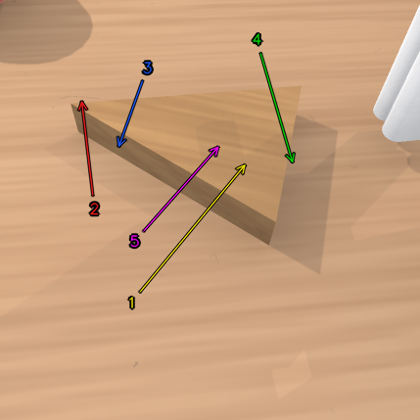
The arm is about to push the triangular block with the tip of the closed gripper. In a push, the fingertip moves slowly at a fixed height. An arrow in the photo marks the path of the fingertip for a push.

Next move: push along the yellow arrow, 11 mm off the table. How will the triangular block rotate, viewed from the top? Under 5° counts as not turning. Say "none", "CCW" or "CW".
CCW
